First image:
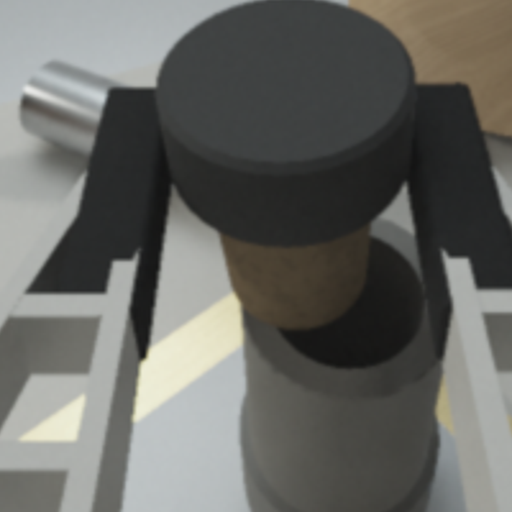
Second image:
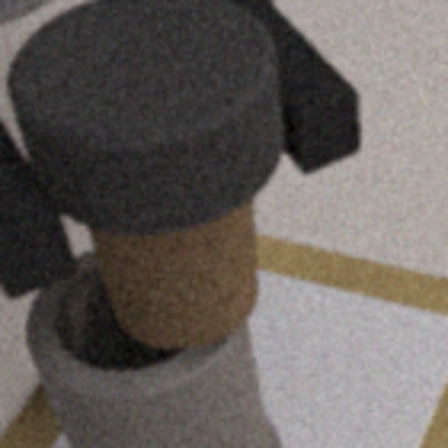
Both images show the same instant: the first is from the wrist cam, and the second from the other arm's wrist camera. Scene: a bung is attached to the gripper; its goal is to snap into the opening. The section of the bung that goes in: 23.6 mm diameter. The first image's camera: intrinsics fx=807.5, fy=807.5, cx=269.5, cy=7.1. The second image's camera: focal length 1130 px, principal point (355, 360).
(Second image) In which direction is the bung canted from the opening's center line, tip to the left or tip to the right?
Left
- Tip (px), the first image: (297, 265)
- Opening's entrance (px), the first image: (345, 294)
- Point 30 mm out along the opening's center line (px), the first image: (353, 163)
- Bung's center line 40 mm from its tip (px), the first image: (284, 77)
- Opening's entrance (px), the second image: (134, 309)
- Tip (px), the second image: (186, 294)
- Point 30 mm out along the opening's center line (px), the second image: (87, 154)
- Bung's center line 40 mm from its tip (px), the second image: (142, 66)
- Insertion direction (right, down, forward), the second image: [0.05, 0.64, 0.76]
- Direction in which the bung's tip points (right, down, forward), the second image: [0.02, 0.66, 0.75]
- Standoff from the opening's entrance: 0.0022 m
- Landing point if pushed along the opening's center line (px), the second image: (189, 304)
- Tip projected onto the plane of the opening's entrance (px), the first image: (297, 274)
